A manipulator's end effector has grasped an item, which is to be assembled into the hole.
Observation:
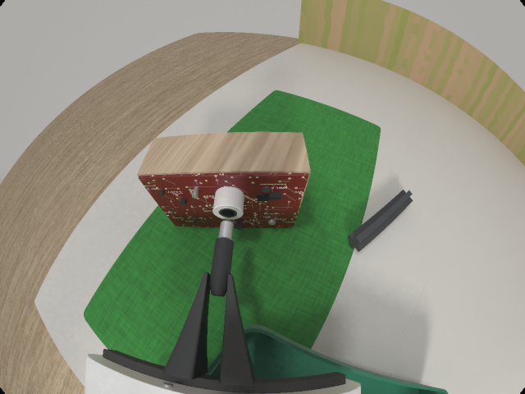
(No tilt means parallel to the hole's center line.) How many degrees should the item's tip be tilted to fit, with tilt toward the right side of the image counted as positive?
-3°

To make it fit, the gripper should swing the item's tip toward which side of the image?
Left
